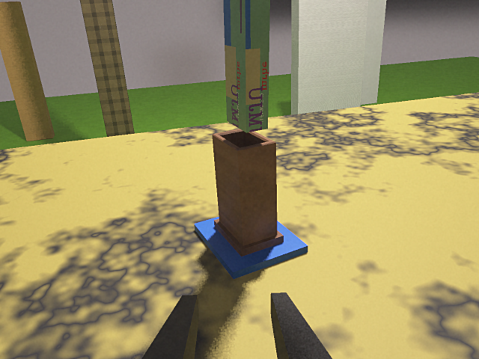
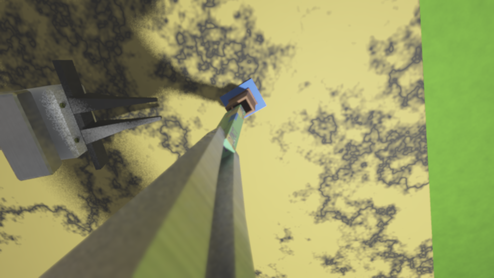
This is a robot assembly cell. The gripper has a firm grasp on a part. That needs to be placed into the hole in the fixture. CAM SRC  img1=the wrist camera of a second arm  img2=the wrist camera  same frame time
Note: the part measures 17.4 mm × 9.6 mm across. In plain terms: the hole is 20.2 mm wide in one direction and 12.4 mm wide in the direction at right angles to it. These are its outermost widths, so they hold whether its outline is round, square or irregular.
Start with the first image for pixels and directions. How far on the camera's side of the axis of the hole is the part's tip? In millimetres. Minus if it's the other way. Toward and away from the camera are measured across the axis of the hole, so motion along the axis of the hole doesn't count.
4

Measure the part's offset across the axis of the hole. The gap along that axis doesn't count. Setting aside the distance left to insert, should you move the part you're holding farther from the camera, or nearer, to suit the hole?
Farther

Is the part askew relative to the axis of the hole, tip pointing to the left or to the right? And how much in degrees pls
2° left

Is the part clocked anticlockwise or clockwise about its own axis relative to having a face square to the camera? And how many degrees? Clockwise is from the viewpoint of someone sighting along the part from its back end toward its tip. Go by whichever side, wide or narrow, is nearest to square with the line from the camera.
28° anticlockwise

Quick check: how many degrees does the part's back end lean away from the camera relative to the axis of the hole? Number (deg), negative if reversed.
-1

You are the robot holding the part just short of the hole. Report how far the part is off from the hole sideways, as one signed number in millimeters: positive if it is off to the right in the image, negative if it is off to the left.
+2 mm

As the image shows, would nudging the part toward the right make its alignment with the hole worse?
Yes
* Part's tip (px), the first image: (246, 125)
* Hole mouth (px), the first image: (242, 137)
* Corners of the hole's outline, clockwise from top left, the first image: (219, 134), (244, 129), (267, 141), (240, 147)
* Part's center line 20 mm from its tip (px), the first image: (246, 74)
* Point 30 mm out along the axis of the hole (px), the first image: (238, 63)
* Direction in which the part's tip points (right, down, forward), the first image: [0.01, 0.91, 0.42]
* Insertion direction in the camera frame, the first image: [0.05, 0.91, 0.41]
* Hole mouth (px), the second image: (239, 109)
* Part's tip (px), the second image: (235, 112)
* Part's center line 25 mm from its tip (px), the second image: (232, 120)
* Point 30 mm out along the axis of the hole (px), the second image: (237, 116)
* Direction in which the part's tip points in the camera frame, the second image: [0.06, -0.37, 0.93]
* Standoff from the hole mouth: 6 mm
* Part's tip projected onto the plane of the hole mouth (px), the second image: (236, 111)
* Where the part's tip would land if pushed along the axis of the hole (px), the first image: (247, 140)

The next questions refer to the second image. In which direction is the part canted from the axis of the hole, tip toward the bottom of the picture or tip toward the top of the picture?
Up
